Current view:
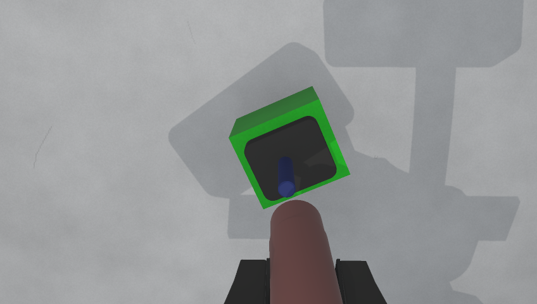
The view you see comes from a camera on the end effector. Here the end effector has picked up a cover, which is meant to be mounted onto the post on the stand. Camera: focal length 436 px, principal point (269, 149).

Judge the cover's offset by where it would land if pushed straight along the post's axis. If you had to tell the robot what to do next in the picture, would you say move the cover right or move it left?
I'd say move it left.
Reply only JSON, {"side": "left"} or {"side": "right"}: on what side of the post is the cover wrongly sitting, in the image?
{"side": "right"}
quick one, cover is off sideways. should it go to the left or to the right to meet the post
to the left
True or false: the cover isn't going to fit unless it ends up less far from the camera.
True
